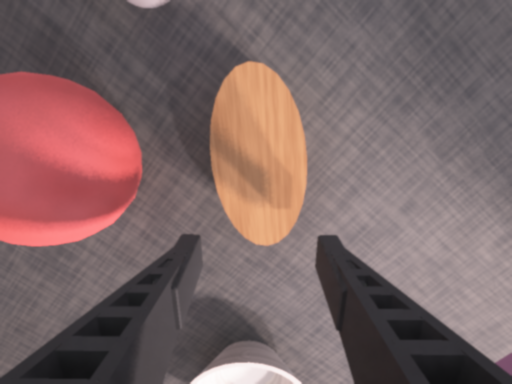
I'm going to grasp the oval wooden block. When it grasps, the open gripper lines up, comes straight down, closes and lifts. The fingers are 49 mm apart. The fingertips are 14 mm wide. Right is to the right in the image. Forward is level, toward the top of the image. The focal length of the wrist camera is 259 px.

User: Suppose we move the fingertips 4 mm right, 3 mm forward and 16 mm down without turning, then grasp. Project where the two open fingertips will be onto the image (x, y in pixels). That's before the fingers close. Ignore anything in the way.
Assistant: (216, 228) and (317, 228)

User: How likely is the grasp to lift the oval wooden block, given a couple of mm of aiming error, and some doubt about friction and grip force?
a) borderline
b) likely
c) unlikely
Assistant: c

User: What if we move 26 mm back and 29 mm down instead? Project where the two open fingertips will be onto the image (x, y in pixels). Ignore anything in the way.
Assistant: (215, 263) and (302, 264)

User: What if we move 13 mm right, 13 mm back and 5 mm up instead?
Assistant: (231, 283) and (345, 284)
